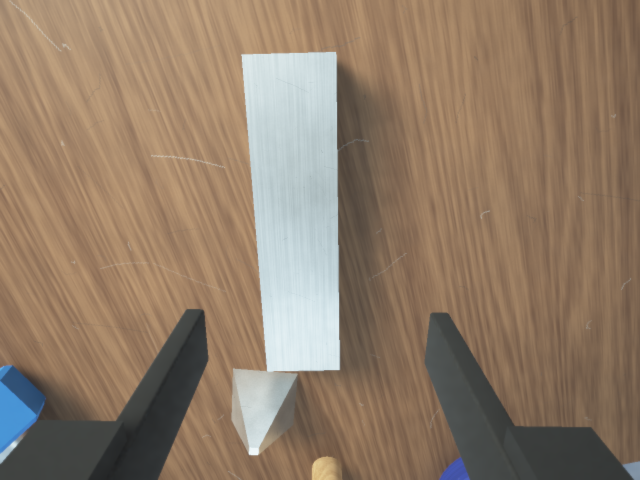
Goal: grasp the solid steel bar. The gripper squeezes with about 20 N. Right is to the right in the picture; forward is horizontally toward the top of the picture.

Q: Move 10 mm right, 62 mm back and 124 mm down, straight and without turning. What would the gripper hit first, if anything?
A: The solid steel bar

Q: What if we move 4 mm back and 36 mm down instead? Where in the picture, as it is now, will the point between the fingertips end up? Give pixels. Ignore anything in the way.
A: [317, 295]

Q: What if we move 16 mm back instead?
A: [317, 375]

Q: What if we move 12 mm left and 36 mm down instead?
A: [288, 286]
